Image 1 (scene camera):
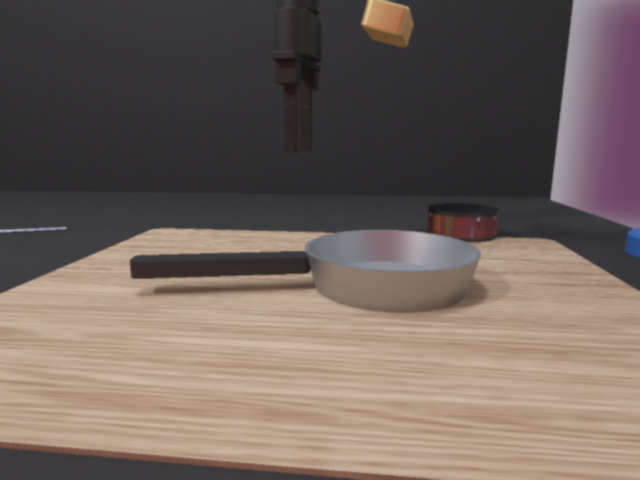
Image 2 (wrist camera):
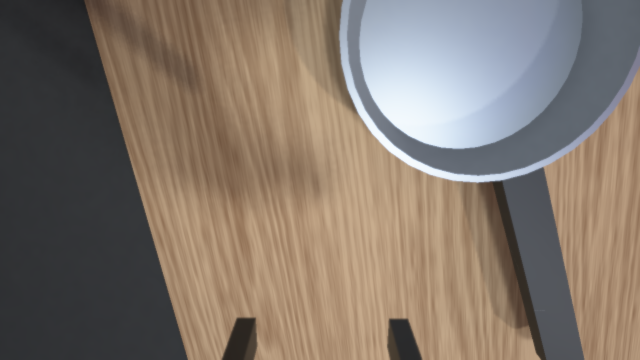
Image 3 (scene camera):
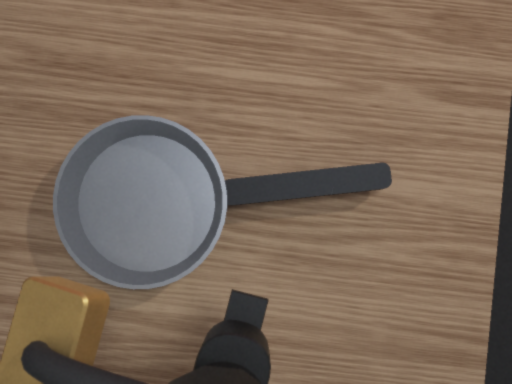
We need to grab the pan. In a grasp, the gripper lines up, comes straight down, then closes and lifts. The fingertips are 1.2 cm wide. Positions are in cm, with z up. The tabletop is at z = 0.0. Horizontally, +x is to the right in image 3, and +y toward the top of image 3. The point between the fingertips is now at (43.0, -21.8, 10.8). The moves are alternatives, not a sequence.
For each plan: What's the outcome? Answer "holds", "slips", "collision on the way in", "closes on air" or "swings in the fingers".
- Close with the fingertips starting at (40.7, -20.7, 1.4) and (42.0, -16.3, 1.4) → closes on air
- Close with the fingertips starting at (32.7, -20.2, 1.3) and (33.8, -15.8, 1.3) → swings in the fingers
